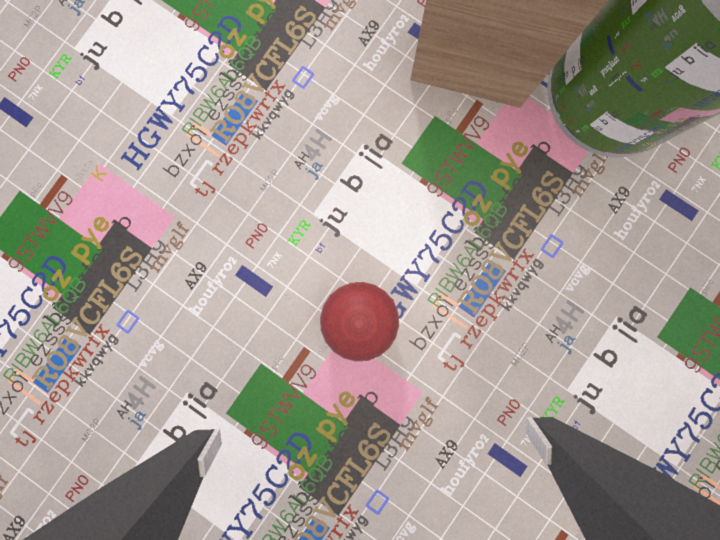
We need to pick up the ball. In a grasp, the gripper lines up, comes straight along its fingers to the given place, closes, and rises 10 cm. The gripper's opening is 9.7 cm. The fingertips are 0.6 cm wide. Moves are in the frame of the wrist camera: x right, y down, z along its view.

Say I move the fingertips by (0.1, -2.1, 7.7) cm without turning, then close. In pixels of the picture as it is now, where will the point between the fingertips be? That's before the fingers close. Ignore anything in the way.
(370, 331)

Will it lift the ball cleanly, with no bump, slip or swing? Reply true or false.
true

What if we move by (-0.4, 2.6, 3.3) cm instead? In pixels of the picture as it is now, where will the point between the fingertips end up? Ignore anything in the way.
(360, 466)

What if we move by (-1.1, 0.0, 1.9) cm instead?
(340, 411)

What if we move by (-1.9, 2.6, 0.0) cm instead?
(312, 513)
